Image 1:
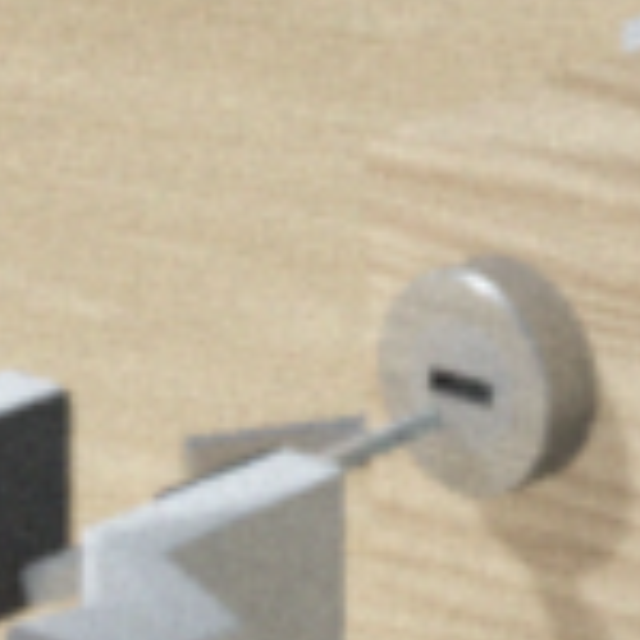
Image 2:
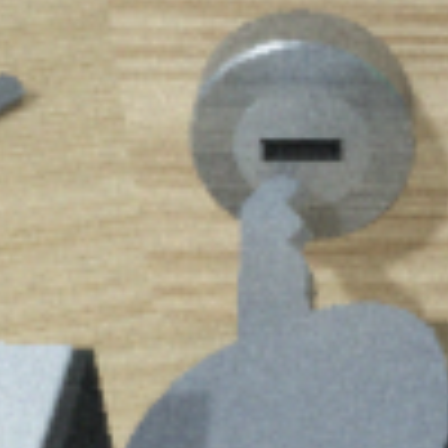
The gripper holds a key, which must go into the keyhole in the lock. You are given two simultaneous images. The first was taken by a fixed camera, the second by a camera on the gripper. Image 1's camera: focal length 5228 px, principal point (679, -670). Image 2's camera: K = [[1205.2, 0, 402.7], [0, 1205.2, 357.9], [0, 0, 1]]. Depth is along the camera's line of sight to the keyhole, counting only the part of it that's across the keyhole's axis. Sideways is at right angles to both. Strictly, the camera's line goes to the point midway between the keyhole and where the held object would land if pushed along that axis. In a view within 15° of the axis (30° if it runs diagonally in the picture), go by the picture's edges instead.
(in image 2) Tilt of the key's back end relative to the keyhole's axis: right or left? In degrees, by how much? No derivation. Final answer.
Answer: right, 5 degrees
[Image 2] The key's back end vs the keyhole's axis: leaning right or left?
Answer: right
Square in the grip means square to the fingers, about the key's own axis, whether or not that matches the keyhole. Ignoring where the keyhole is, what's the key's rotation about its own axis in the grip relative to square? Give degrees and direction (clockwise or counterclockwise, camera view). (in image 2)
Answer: 23° counterclockwise
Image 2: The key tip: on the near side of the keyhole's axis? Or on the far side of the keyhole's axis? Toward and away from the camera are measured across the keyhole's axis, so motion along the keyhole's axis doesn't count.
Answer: far side
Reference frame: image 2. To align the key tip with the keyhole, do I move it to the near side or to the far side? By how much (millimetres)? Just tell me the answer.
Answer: near side, 4 mm
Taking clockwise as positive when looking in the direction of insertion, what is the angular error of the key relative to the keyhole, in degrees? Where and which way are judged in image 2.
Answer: -23°
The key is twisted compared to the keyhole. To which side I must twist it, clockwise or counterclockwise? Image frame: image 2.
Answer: Clockwise
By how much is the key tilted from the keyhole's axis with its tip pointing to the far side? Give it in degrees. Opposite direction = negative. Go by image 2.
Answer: +1
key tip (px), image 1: (432, 418)
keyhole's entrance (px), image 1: (460, 386)
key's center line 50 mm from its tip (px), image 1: (84, 578)
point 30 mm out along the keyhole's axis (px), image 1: (239, 473)
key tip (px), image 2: (277, 185)
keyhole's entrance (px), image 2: (302, 149)
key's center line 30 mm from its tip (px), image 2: (282, 388)
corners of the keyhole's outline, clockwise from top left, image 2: (260, 137), (342, 138), (342, 161), (262, 160)
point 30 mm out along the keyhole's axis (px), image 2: (280, 348)
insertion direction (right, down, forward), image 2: [-0.01, -0.64, 0.77]
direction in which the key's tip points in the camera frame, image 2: [-0.09, -0.64, 0.77]
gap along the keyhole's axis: 1 mm
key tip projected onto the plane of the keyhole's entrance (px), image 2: (278, 178)
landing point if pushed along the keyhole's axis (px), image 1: (441, 414)
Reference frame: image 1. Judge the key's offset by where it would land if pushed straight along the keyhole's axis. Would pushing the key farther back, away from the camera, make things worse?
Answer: Yes
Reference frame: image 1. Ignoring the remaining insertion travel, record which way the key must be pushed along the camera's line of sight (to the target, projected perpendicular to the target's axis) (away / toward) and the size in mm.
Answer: Toward, 4 mm
